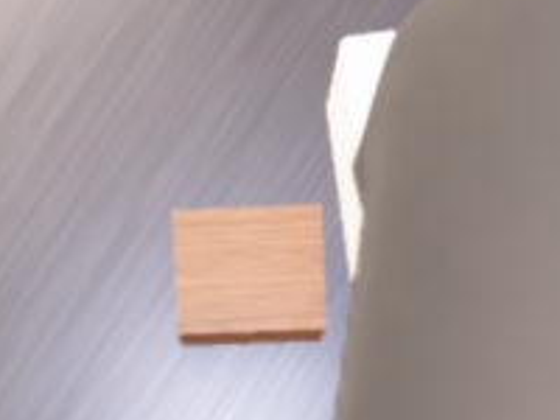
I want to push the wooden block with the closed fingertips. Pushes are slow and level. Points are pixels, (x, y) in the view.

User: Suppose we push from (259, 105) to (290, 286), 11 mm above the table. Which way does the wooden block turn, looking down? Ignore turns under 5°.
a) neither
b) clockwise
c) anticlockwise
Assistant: b
